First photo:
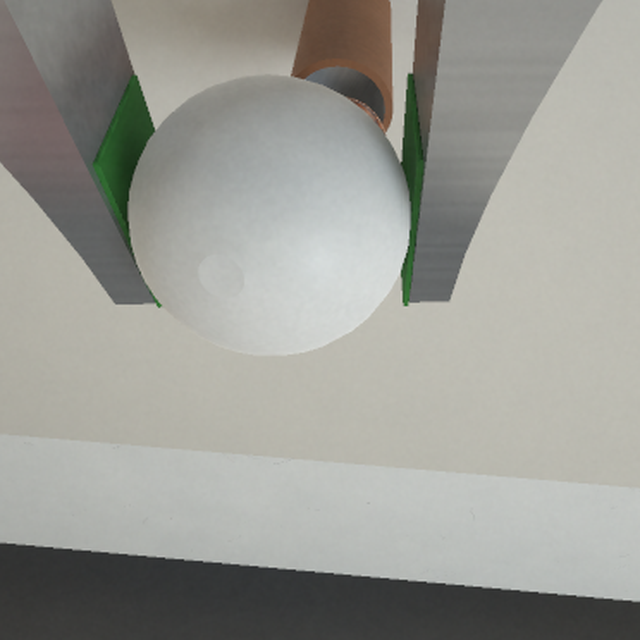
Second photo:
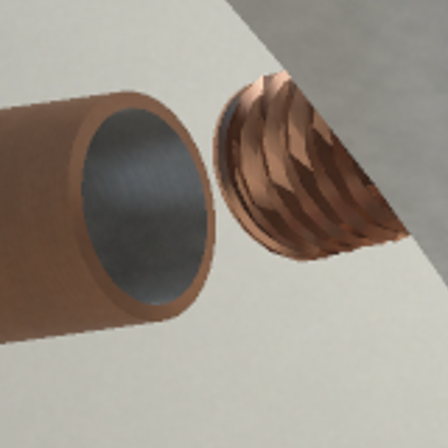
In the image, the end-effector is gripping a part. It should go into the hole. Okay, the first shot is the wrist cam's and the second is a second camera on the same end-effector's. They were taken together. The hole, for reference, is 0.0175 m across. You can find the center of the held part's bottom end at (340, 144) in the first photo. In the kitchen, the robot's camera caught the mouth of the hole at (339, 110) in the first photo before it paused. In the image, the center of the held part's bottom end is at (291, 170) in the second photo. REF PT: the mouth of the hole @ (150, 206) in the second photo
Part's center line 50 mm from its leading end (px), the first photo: (230, 267)
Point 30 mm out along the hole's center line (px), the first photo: (327, 213)
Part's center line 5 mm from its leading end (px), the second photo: (334, 156)
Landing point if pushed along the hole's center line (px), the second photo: (148, 190)
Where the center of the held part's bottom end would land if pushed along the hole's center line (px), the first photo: (344, 105)
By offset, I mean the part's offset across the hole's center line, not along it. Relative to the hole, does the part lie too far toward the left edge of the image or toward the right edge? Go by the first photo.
It lies too far toward the right edge.
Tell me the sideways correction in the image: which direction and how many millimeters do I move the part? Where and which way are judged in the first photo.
Left, 1 mm
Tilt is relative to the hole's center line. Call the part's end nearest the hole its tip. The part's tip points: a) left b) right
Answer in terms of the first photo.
b
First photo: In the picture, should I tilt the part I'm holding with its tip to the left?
Yes
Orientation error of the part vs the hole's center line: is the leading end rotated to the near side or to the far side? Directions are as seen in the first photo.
Far side
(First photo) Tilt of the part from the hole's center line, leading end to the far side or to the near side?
Far side
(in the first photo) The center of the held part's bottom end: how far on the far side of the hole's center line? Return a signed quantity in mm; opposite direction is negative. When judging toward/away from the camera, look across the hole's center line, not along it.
-1
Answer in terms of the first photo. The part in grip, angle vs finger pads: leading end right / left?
Right
